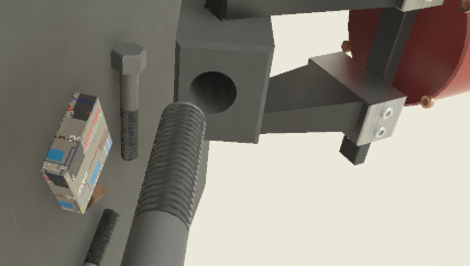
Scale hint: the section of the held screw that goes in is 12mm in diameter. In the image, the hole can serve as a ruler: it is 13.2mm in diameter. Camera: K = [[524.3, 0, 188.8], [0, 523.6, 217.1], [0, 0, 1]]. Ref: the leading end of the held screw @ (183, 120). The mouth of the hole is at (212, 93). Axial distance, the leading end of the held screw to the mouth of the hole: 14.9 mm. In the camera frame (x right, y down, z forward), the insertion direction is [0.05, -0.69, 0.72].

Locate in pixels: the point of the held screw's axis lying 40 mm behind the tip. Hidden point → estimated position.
(159, 230)
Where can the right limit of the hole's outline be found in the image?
(236, 94)
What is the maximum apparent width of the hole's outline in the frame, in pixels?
48 px
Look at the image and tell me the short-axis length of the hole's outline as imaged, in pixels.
42 px
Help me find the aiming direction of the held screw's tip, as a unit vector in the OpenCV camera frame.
[0.11, -0.69, 0.72]
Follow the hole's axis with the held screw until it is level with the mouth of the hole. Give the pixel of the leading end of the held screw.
(186, 90)
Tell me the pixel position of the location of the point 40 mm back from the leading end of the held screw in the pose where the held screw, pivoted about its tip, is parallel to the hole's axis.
(171, 231)
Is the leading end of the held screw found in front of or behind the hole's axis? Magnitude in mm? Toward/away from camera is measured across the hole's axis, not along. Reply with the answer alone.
in front, 0.3 mm
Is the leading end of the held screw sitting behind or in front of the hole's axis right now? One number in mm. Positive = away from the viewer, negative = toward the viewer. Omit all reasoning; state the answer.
-0.3
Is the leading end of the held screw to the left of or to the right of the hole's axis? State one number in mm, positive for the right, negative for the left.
-7.2
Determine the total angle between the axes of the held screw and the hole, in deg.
3°
